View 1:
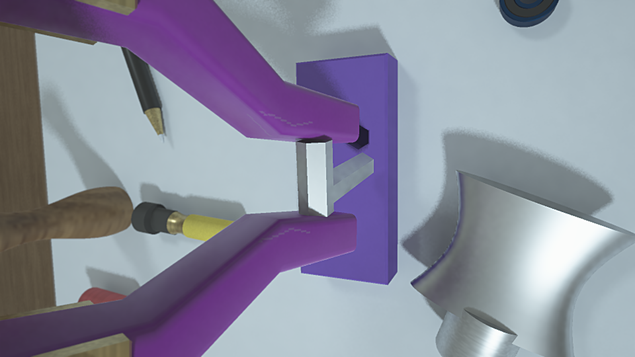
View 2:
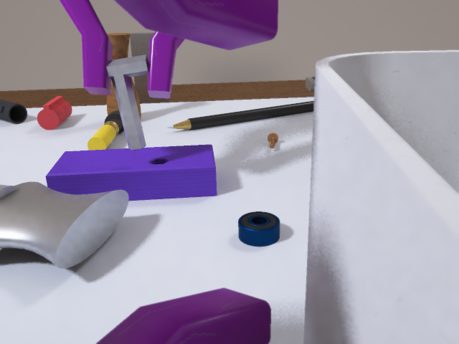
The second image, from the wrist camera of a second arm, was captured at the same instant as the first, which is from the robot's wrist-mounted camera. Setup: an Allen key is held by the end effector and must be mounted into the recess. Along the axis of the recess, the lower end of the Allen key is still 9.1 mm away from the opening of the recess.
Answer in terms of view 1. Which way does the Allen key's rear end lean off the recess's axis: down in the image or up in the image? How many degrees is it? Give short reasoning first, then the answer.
Tip at (363, 165)
30 mm back along its center line: (328, 187)
If it were straight, that would be at (326, 173)
The difference has a component of 14.7 px down in the image
At about 3.88 px/mm, that's 14.7 / 3.88 = 3.8 mm
Its rear end leans asin(3.8 / 30) = 7° that way, so its tip points up in the image
So: 7° down

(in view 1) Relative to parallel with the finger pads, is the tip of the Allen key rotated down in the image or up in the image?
up

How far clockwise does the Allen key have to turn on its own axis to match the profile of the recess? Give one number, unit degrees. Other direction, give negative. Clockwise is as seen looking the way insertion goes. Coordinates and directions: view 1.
-3

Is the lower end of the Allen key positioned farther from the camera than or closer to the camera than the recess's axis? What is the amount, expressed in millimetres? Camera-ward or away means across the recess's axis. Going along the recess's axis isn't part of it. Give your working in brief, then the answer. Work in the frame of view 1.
View 1: tip at (363, 165), recess at (357, 137)
View 2: tip at (137, 147), recess at (158, 161)
Let g be the gap along the axis, d the offset away from view 1's camera, and s the offset downward in view 1
s ≈ 9.5 mm
In view 1 it looks -1.7 mm out along the axis: 0.32 g + 0.94 d - 0.1 s = -1.7
In view 2 it looks 7.2 mm out along the axis: 0.94 g + 0.34 d = 7.2
Solving: g = 9.1 mm, d = -3.9 mm
So: 3.9 mm closer
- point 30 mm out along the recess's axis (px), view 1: (323, 137)
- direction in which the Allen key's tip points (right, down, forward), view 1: [0.40, -0.22, 0.89]
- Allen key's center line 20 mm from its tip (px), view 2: (128, 107)
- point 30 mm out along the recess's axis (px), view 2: (153, 101)
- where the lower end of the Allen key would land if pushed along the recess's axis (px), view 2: (139, 165)
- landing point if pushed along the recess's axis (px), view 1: (371, 163)

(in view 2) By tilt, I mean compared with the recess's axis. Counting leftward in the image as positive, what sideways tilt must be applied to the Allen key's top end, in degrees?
-7°

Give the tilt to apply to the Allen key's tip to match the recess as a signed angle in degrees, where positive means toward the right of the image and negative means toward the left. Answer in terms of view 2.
-7°
